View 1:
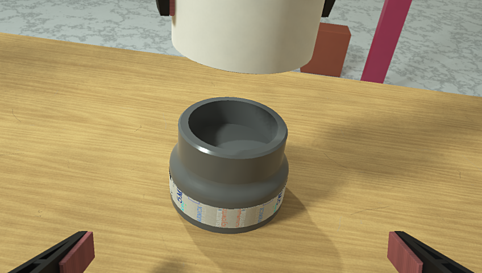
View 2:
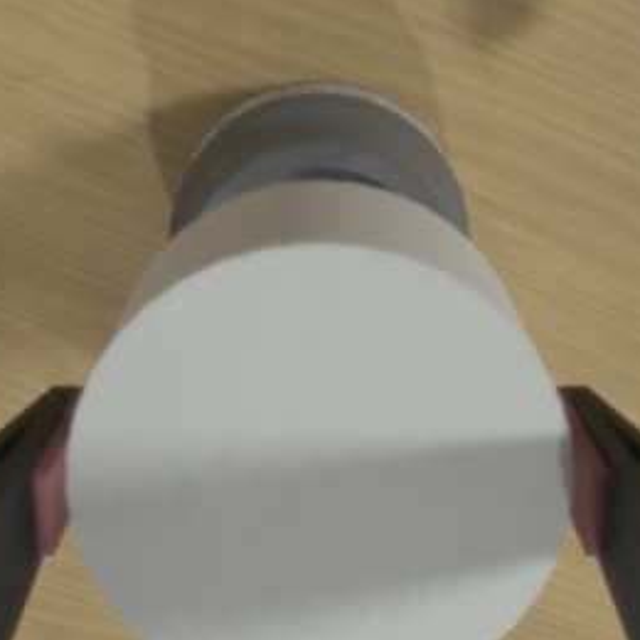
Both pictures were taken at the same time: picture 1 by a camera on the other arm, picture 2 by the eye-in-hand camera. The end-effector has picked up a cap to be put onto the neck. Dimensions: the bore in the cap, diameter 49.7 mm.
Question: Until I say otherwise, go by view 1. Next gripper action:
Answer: It's lined up and straight, so guide it straight on.
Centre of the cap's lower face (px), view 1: (242, 43)
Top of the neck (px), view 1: (233, 122)
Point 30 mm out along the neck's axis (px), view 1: (240, 58)
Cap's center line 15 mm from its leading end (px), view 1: (247, 3)
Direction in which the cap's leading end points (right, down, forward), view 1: [-0.10, 0.82, 0.57]
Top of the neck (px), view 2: (320, 284)
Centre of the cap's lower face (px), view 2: (319, 379)
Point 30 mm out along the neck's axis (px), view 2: (322, 360)
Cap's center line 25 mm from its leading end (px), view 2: (319, 482)
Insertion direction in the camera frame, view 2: [-0.01, -0.19, 0.98]
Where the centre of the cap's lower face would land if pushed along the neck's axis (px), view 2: (318, 283)
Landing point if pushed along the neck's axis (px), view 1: (234, 122)
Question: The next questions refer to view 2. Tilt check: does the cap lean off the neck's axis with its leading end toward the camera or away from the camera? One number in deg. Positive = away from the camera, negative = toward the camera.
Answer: 0
